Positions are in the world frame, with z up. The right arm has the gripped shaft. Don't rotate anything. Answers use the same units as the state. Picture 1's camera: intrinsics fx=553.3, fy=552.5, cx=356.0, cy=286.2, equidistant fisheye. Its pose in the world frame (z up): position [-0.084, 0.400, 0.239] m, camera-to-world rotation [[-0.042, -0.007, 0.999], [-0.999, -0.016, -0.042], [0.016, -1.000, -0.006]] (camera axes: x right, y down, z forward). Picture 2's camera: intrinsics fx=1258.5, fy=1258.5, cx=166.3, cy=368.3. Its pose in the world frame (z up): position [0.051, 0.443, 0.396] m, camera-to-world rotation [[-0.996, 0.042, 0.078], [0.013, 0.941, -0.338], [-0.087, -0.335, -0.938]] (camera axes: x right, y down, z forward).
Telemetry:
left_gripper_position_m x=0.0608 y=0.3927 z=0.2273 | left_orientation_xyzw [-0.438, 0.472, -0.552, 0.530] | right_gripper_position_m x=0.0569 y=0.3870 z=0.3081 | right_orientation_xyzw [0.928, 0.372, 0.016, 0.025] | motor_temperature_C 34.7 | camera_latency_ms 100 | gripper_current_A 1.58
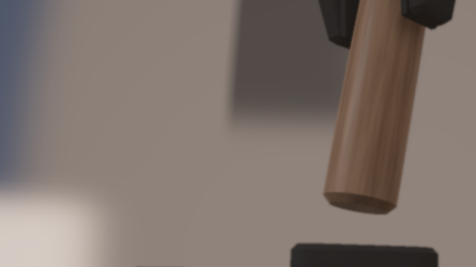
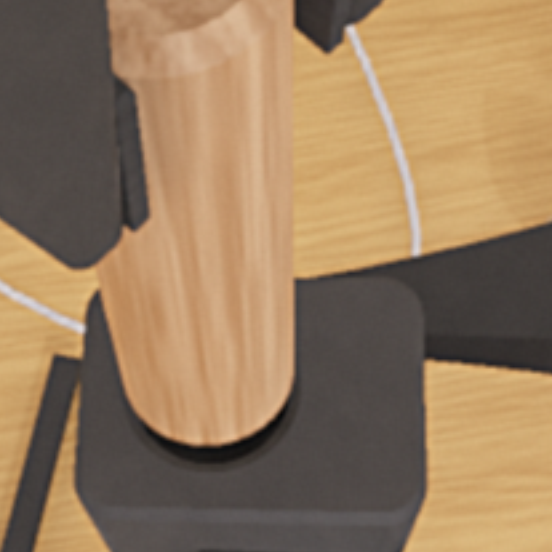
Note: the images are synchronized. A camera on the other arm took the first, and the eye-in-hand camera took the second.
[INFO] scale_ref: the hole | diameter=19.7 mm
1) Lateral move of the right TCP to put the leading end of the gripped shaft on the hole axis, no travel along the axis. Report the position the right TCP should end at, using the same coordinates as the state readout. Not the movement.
x=0.0572 y=0.3842 z=0.3081
